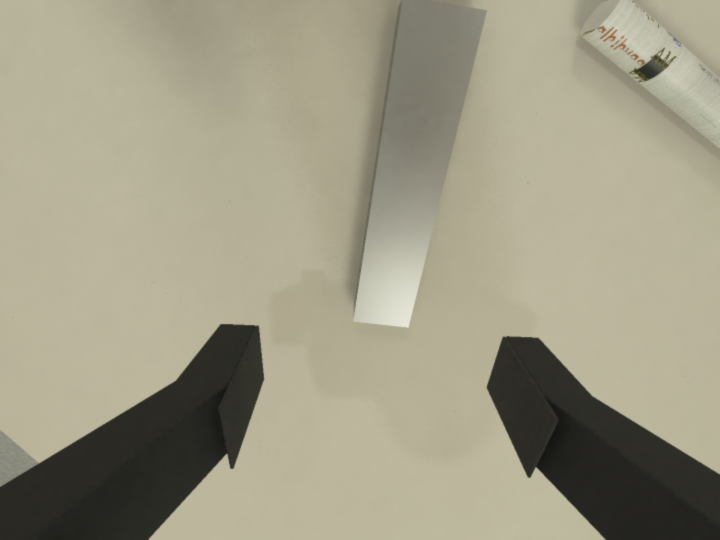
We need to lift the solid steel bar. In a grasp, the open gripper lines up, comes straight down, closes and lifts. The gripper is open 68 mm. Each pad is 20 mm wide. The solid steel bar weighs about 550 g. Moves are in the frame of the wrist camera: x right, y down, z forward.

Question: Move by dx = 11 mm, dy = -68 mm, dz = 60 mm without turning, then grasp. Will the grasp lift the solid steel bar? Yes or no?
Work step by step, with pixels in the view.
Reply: Open fingertips: [323, 177] and [465, 185]
Their height above the table: 7 mm
Way in: clear.
The fingers overlap it by 8 mm from their tips.
Width at the pads: 31 mm
Once gripped, the pads press on it head-on.
Weight: about 550 g
Center of mass: [404, 194], 6 mm horizontally from the middle of where it's gripped
The pads can hold that.
Answer: Yes

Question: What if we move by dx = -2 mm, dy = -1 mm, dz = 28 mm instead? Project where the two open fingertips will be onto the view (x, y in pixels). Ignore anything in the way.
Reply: [279, 331] and [458, 339]

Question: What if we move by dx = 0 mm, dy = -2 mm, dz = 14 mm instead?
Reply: [274, 337] and [476, 345]

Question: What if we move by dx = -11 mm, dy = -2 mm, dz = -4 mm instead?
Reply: [217, 348] and [460, 358]

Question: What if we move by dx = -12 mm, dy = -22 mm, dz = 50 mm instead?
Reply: [269, 275] and [422, 282]

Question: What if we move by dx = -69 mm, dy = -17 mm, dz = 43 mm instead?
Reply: [128, 287] and [290, 294]

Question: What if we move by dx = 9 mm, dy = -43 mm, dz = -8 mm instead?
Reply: [286, 197] and [539, 211]

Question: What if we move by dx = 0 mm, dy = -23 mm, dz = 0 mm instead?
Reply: [261, 273] and [493, 284]

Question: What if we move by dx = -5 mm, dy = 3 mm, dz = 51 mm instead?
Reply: [285, 331] and [436, 337]
